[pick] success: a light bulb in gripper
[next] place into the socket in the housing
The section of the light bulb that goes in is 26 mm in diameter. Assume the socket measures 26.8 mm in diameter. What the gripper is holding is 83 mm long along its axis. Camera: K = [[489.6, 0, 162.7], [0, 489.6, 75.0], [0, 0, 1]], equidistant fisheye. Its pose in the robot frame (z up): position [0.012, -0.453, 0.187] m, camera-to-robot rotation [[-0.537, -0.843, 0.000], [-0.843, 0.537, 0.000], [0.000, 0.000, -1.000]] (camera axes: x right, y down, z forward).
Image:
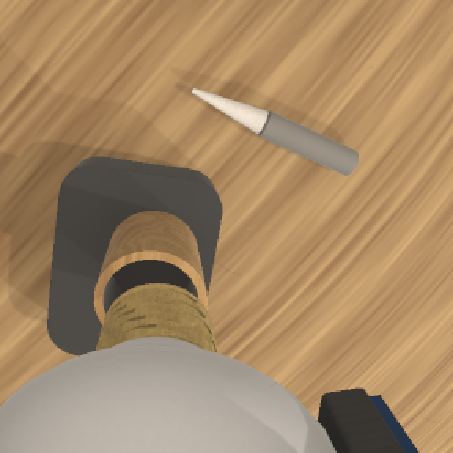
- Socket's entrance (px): (150, 302)
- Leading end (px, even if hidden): (157, 328)
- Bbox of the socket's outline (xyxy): [102, 259, 198, 342]
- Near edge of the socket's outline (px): (152, 259)
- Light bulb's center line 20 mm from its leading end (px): (156, 375)
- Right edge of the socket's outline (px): (198, 303)
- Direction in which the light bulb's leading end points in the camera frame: [0.00, 0.00, 1.00]
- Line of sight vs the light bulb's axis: 30°
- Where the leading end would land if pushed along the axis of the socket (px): (158, 289)

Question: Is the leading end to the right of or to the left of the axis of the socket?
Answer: Right

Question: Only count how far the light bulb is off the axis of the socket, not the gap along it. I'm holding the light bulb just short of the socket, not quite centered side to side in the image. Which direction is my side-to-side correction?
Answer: Leftward.

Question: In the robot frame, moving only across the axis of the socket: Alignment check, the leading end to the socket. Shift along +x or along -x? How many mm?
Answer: -x, 2.2 mm

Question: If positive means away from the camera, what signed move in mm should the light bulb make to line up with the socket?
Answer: +4.1 mm

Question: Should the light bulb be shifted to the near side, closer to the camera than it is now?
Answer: No

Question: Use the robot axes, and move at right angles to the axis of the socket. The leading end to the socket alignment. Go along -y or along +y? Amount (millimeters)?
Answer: +y, 4.0 mm

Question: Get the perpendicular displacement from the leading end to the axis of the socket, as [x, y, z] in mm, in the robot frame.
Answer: [-2.2, 4.0, 0.0]

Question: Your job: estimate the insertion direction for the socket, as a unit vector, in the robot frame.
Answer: [0.00, 0.00, -1.00]

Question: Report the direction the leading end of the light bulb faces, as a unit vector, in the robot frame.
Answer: [0.00, 0.00, -1.00]

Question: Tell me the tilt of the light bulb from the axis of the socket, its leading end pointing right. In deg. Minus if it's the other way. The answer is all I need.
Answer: 0
